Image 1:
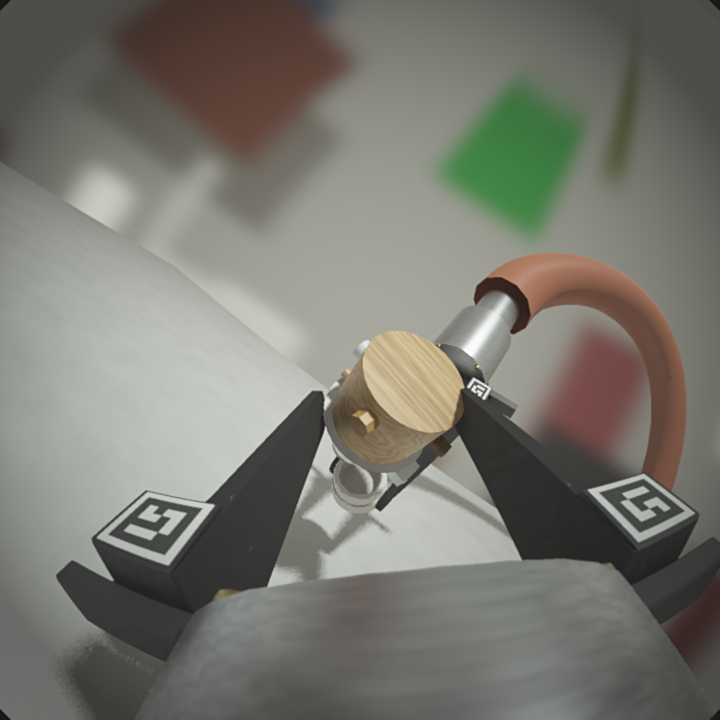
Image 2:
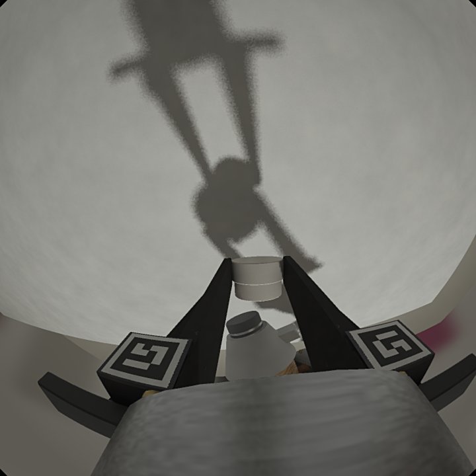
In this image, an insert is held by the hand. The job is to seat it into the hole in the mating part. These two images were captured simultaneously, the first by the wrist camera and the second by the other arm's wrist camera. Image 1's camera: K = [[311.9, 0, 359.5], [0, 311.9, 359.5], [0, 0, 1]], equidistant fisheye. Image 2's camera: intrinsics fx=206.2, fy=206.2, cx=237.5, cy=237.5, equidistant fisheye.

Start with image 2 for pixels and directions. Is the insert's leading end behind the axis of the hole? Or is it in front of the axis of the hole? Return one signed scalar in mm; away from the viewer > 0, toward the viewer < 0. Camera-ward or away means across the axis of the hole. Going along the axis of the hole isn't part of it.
-4.3

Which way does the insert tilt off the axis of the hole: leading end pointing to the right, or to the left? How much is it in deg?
left, 18.8°

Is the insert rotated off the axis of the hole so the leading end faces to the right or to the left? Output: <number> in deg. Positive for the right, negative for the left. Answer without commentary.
-18.8

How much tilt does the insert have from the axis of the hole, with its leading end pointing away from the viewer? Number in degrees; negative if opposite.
7.2

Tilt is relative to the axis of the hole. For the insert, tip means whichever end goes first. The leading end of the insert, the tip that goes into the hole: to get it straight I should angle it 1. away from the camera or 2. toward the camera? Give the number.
2

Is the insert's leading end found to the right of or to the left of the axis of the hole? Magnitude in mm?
left, 12.0 mm

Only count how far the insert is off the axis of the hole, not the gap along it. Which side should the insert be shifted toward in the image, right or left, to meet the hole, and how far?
Right, 12.0 mm
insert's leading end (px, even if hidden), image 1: [351, 445]
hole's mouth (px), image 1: [360, 474]
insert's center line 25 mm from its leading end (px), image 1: [368, 428]
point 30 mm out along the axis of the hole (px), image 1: [363, 450]
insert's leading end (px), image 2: [241, 317]
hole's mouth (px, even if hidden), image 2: [258, 294]
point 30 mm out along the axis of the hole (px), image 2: [259, 332]
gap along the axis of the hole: 15.4 mm
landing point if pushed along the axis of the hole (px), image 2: [240, 296]
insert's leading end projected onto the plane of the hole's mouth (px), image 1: [350, 457]
